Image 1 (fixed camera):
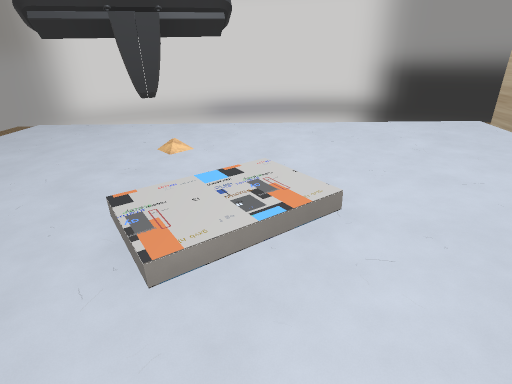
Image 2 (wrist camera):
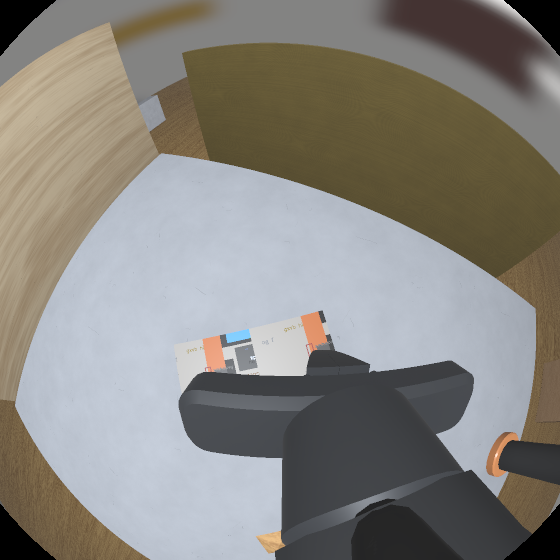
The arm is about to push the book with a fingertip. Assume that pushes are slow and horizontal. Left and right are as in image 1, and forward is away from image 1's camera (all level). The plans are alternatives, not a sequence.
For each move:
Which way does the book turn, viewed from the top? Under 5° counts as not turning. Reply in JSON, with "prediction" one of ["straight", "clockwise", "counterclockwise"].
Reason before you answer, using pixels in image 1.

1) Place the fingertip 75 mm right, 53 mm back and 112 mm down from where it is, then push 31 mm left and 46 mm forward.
Center of mass: [224, 203]
Path: [253, 263] to [218, 230]
Looking along the push, its line passes 29 mm left of the center of mass.
Pushing on the left turns it clockwise.
Answer: {"prediction": "clockwise"}

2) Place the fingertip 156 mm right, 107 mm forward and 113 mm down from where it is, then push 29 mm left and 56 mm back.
Center of mass: [224, 203]
Path: [322, 179] to [305, 200]
Looking along the push, its line passes 69 mm left of the center of mass.
Pushing on the left turns it clockwise.
Answer: {"prediction": "clockwise"}

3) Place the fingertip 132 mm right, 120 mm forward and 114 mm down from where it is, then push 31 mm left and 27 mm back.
Center of mass: [224, 203]
Path: [300, 176] to [277, 185]
Looking along the push, its line passes 1 mm right of the center of mass.
That leaves almost no lever to turn it.
Answer: {"prediction": "straight"}

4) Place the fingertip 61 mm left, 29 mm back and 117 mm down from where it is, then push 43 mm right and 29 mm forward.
Center of mass: [224, 203]
Path: [86, 253] to [151, 232]
The line of the push goes through the center of mass.
That leaves almost no lever to turn it.
Answer: {"prediction": "straight"}

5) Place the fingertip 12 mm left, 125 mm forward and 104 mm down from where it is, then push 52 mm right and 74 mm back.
Center of mass: [224, 203]
Path: [185, 170] to [220, 194]
Looking along the push, its line passes 1 mm left of the center of mass.
That leaves almost no lever to turn it.
Answer: {"prediction": "straight"}
